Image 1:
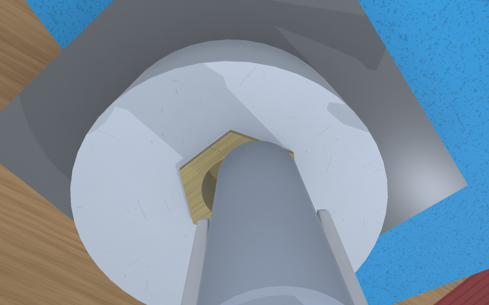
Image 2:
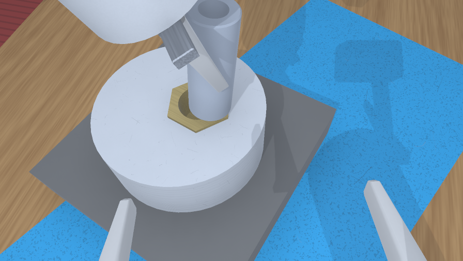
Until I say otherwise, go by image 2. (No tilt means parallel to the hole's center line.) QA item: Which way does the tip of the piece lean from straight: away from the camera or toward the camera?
The tip leans 1.8° toward the camera.
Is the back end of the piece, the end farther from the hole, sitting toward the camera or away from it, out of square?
Away from it
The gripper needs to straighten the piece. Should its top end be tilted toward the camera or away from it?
toward
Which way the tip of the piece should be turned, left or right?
It should be turned to the right.
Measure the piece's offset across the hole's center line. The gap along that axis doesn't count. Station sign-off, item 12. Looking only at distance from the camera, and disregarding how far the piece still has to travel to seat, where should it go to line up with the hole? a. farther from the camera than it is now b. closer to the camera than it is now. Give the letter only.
a
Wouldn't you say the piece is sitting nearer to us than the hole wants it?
Yes
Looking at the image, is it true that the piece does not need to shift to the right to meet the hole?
Yes
